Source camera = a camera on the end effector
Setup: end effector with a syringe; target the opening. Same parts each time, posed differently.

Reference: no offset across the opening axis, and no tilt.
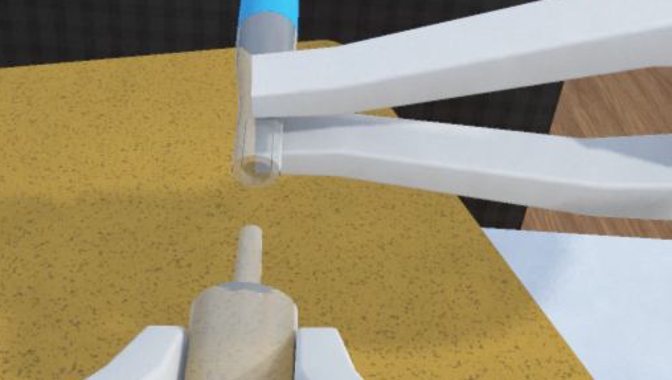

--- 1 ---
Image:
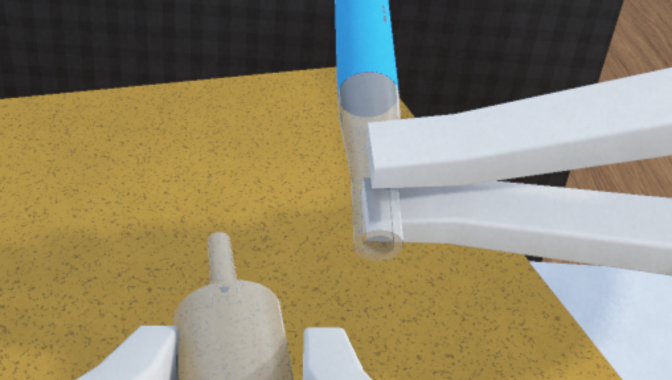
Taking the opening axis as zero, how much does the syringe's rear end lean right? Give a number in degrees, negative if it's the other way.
11

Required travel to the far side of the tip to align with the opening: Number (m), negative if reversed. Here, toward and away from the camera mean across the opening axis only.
0.0056

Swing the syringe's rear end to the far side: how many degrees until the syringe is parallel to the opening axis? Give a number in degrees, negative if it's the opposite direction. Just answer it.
4
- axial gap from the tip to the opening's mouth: 0.0036 m

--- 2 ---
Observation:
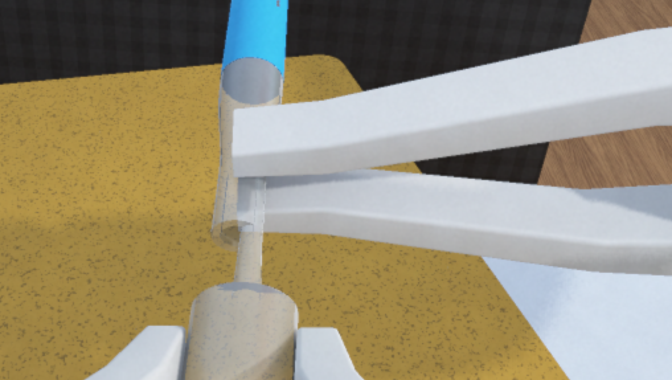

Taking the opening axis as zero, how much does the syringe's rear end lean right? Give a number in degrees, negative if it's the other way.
0

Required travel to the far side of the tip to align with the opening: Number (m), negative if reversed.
0.0030

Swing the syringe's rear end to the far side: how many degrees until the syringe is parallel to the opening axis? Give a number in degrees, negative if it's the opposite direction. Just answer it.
0
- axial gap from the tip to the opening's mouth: 0.0009 m
